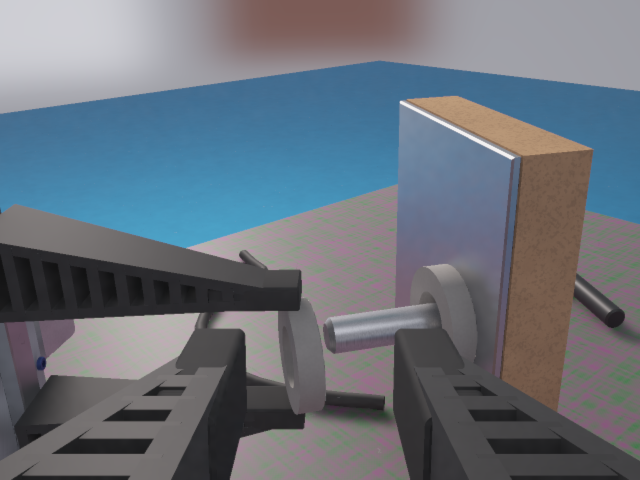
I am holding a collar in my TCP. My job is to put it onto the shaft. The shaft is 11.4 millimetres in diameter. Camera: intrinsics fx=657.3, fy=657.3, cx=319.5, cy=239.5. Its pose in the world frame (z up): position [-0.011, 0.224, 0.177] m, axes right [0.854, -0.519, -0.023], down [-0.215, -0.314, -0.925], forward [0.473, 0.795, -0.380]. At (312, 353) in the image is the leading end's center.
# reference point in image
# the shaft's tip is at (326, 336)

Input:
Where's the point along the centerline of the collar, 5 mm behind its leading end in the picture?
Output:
(297, 355)
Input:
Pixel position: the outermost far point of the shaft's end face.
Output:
(323, 336)
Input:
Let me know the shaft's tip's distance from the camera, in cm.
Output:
20.7 cm
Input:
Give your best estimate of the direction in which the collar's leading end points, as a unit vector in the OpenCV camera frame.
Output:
[0.97, -0.11, 0.21]
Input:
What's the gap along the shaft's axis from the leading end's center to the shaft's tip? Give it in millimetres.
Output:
4 mm
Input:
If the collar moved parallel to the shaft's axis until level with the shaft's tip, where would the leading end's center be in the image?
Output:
(325, 351)
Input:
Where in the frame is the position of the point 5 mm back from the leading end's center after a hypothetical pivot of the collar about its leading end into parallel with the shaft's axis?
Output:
(297, 355)
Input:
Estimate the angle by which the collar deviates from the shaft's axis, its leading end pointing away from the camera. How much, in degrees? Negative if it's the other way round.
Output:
-0.3
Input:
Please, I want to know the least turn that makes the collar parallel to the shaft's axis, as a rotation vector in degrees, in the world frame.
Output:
[0, 0, 0]
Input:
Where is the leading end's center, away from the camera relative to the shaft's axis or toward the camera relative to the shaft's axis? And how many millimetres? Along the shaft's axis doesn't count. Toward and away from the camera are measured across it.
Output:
5 mm away
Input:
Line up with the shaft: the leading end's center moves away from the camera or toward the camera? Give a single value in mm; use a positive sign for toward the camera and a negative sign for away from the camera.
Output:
5
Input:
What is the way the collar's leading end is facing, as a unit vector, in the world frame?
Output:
[0.95, -0.31, 0.00]
